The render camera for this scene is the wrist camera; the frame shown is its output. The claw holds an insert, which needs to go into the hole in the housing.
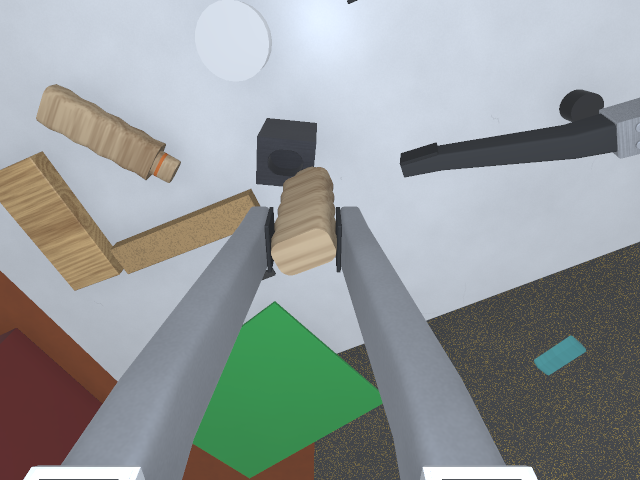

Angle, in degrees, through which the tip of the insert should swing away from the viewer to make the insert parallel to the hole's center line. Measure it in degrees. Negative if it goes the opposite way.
0
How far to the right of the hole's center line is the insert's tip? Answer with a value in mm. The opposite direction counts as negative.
13.4
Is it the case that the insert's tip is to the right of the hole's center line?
yes
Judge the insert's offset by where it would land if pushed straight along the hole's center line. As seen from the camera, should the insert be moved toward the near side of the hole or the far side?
near
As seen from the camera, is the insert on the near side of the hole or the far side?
far
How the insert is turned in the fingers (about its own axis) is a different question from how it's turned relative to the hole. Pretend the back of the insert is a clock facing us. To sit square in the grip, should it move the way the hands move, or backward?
It should move the way the hands move, 24°.
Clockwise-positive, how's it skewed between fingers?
-24°
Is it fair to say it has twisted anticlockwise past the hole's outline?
Yes
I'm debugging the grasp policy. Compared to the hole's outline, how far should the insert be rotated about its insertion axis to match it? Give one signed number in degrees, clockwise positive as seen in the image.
29°
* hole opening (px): (285, 163)
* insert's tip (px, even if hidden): (308, 178)
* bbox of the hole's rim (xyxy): [268, 150, 302, 176]
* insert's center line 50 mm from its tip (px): (306, 219)
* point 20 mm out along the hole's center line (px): (282, 176)
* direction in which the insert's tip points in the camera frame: [0.00, -0.48, 0.88]
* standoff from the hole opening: 0.1 mm
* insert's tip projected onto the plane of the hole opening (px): (308, 178)
